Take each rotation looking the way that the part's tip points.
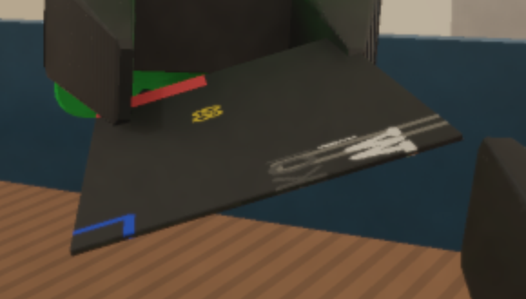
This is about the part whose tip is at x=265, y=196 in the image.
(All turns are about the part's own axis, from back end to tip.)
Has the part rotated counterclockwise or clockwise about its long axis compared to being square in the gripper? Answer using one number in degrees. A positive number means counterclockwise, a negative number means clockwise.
-19
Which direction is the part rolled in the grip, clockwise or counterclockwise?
clockwise
